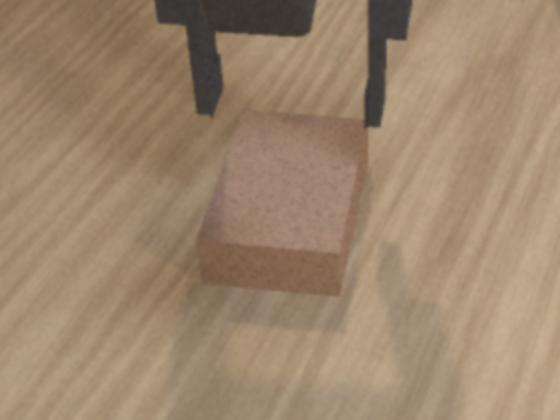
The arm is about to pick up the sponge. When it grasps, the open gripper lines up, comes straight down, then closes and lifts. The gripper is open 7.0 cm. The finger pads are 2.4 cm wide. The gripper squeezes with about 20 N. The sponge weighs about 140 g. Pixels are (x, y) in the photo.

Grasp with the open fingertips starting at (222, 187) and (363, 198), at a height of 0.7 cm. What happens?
It's held firmly, and lifts cleanly.
